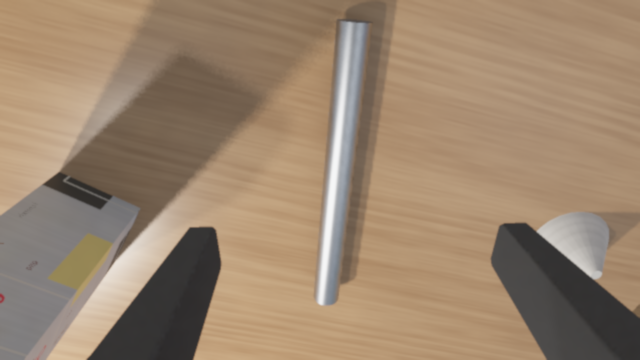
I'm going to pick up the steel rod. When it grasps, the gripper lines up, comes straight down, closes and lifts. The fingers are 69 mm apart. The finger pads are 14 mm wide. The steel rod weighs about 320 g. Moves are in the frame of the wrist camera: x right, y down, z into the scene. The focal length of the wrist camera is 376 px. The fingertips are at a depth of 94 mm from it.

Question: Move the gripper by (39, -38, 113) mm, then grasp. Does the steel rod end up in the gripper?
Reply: No

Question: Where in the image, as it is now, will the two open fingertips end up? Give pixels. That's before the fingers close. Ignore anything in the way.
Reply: (346, 140) and (471, 139)

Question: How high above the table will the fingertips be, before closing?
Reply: 8 mm

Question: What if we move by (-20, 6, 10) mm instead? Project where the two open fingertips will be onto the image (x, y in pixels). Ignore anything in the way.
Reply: (158, 263) and (407, 259)
